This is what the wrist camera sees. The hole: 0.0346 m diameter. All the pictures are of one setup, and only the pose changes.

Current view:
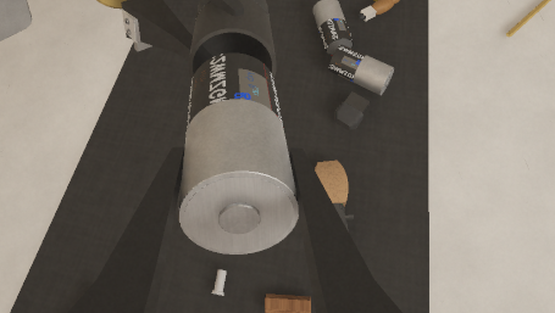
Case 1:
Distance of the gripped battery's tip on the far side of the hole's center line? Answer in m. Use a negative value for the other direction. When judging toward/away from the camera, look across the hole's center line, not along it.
-0.0021
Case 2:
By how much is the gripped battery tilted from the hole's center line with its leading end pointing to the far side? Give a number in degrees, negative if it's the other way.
0
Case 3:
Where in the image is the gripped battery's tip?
[232, 88]
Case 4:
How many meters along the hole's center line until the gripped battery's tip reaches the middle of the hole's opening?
0.0189 m

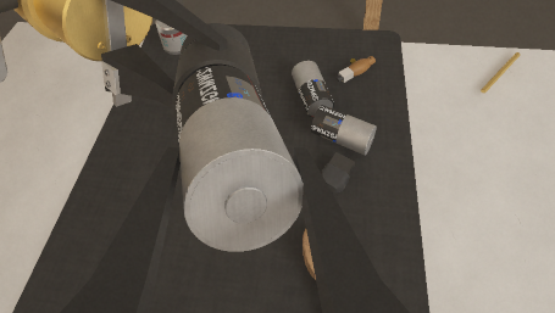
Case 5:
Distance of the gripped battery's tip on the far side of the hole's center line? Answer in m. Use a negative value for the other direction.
-0.0045
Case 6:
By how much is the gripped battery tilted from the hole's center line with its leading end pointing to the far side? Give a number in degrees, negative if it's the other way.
0
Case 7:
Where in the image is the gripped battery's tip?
[217, 103]
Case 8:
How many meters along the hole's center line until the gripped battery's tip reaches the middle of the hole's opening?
0.0107 m

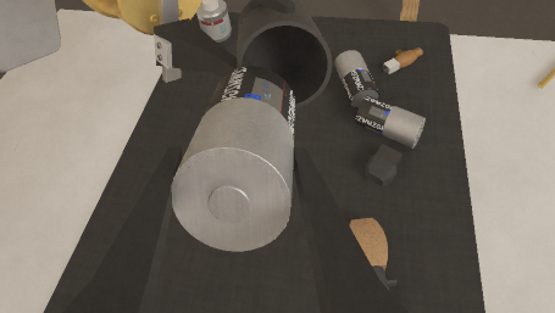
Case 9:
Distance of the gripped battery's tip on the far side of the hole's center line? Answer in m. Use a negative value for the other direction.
0.0118
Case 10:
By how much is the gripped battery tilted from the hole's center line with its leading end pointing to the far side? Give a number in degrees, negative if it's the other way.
2
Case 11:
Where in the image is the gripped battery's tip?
[254, 104]
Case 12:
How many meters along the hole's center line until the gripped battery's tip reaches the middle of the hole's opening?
0.0056 m
